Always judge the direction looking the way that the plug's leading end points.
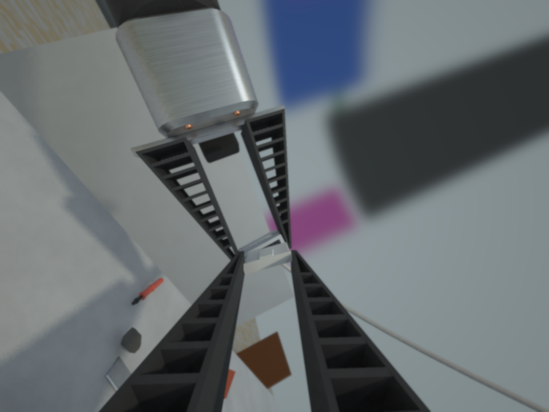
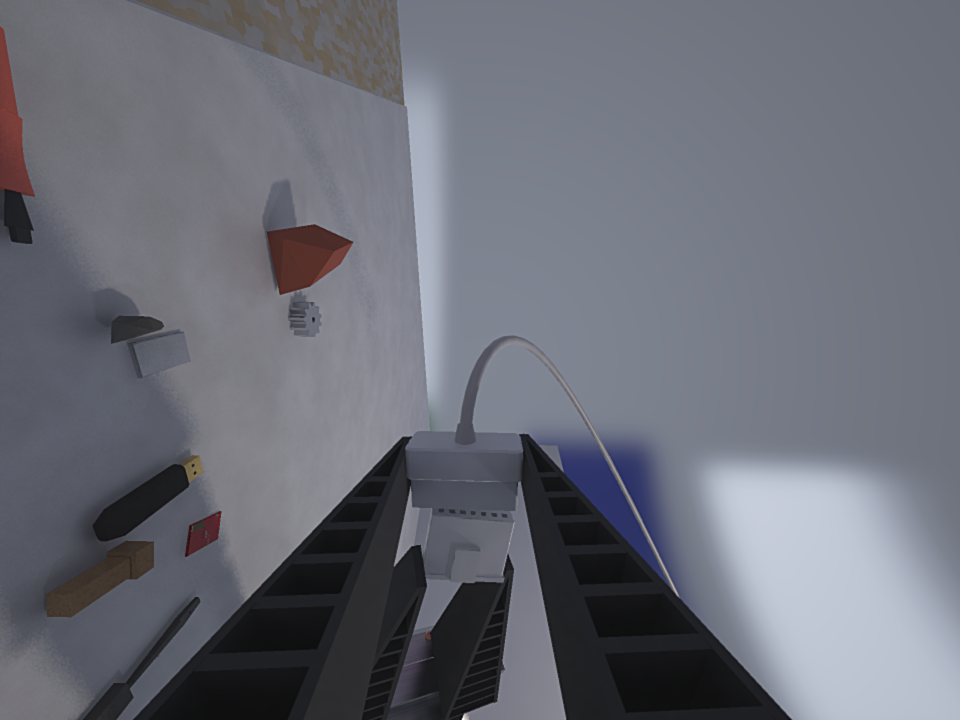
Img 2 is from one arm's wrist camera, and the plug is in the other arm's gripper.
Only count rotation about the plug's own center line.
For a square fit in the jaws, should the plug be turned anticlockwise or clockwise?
clockwise

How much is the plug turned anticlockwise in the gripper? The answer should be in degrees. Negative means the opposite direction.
14.7

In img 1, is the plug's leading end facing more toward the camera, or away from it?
away
